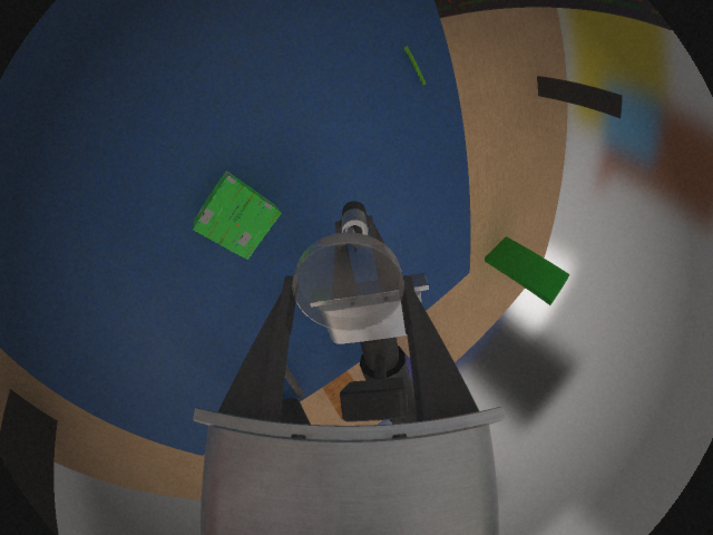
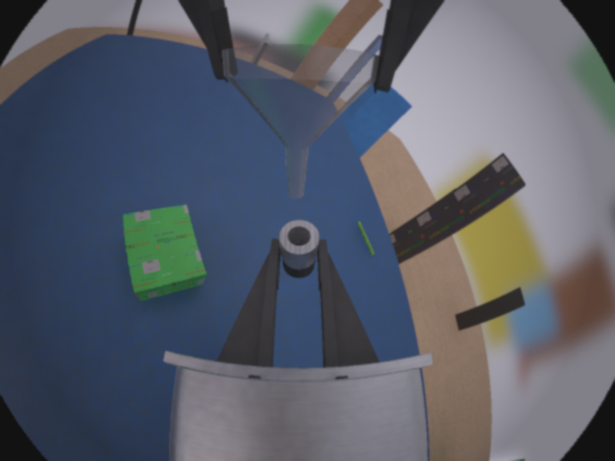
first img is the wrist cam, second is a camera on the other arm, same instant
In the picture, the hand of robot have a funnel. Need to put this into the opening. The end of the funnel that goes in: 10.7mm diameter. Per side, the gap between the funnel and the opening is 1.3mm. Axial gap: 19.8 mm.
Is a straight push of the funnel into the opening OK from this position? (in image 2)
No. Swing the funnel's back end 8 degrees towards the camera, pivoting on its tip. Move the funnel 2.0 mm right and 13.8 mm towards the camera. Then slide it straight in.
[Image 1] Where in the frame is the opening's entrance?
(354, 231)
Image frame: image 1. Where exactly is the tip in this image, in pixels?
(348, 231)
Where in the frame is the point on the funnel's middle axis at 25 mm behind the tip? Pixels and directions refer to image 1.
(348, 247)
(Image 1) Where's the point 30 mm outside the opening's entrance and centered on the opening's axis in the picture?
(355, 253)
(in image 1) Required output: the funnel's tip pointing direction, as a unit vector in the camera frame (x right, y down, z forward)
[-0.01, -0.54, 0.84]
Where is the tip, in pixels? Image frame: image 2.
(295, 193)
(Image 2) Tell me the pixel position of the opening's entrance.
(299, 235)
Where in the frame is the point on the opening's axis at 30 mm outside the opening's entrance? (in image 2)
(299, 200)
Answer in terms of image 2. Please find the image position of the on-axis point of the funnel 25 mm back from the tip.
(296, 151)
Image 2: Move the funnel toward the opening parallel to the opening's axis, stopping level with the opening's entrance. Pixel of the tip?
(295, 216)
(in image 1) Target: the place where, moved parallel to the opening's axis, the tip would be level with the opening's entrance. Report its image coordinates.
(348, 218)
